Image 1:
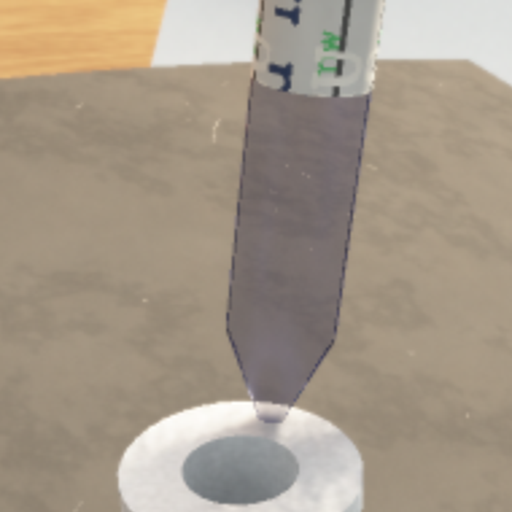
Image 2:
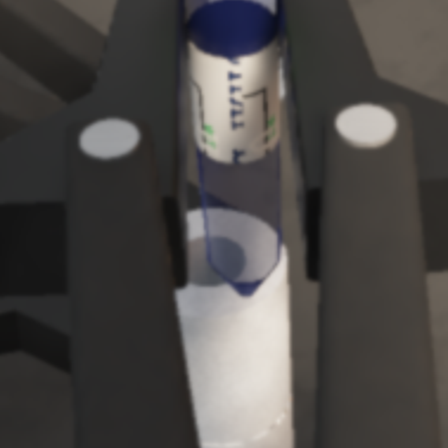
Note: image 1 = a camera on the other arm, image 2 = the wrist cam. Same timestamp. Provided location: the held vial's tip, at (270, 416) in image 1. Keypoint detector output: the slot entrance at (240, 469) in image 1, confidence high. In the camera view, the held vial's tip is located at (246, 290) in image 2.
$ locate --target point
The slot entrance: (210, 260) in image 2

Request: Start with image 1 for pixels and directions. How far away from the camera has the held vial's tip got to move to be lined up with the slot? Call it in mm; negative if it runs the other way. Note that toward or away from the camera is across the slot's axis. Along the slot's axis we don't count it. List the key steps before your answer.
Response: Image 1: tip at (270, 416), slot at (240, 469)
Image 2: tip at (246, 290), slot at (210, 260)
Let g be the gap along the axis, d the offset away from image 1's camera, and s the offset to the right in image 1
s ≈ 2.8 mm
In image 1 it looks 4.6 mm out along the axis: 0.81 g + 0.59 d - 0.01 s = 4.6
In image 2 it looks -4.5 mm out along the axis: 0.7 g - 0.41 d - 0.58 s = -4.5
Solving: g = 0.3 mm, d = 7.5 mm
=> -7.5
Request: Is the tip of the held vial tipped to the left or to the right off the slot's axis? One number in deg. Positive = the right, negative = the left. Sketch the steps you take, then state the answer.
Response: Tip at (270, 416)
30 mm back along its center line: (309, 95)
If it were straight, that would be at (268, 101)
The difference has a component of 41.9 px to the right
At about 12.74 px/mm, that's 41.9 / 12.74 = 3.3 mm
Its rear end leans asin(3.3 / 30) = 6° that way, so its tip points to the left
=> -6
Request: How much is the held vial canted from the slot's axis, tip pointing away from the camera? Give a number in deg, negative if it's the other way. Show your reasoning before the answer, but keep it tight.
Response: If it were straight, the held vial would be seen about 56° from end-on
It's seen about 61° from end-on
Its rear end leans 61 - 56 = 5° further from the camera, so its tip points nearer to the camera
=> -5
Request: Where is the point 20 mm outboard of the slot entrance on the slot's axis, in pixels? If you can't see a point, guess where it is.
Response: (234, 260)
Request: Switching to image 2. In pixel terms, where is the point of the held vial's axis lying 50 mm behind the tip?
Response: (230, 4)
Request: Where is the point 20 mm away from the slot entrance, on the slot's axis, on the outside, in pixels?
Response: (199, 150)
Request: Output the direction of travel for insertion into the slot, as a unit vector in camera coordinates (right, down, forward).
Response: [0.01, 0.83, 0.55]
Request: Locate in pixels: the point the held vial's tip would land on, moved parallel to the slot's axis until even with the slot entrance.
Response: (246, 292)
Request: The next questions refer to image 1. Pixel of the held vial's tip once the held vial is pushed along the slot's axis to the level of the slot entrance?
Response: (270, 419)
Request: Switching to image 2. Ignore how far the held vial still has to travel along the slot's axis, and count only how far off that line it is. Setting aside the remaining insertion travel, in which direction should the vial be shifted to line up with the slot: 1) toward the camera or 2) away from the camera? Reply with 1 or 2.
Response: 2
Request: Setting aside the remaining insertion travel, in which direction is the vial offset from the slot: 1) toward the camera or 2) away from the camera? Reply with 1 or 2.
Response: 1
